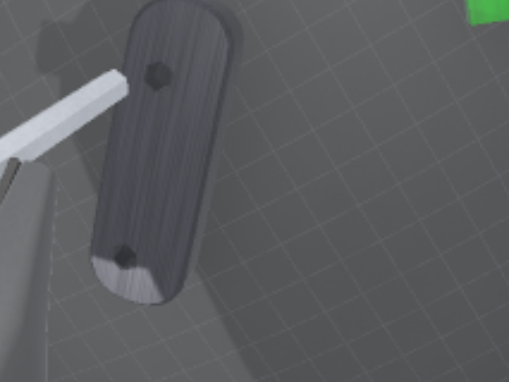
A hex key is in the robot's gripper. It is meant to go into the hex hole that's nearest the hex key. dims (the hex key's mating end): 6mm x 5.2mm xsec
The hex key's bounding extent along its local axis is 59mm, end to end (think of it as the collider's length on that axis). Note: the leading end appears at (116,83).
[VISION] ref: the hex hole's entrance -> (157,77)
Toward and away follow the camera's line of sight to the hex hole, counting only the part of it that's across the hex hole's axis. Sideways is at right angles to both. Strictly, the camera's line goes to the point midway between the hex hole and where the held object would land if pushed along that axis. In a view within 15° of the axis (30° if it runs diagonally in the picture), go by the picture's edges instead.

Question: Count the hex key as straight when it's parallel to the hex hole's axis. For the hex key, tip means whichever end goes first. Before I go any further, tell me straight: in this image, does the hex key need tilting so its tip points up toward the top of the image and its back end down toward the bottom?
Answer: No
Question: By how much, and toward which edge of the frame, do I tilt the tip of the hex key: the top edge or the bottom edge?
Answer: 6° toward the bottom edge
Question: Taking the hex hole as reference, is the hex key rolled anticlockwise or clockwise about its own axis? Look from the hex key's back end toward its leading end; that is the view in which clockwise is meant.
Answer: Anticlockwise
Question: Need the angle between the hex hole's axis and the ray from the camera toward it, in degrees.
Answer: 19
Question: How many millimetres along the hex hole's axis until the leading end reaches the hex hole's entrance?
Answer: 26.9 mm
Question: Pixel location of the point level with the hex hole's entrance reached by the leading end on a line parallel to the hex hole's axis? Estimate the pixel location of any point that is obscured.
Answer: (159,64)
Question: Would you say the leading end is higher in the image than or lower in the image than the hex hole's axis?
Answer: Higher
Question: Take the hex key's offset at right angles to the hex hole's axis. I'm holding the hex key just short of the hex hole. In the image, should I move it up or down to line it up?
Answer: down
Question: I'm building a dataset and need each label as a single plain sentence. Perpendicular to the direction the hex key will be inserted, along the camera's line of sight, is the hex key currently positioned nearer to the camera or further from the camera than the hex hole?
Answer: It is positioned nearer to the camera.
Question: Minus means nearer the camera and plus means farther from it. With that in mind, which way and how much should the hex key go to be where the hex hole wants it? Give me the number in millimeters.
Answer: +1.5 mm
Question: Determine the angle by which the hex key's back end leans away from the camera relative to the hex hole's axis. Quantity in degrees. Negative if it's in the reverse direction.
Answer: 18
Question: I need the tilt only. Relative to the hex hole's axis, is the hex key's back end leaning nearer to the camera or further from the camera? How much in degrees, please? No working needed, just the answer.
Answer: 18° further
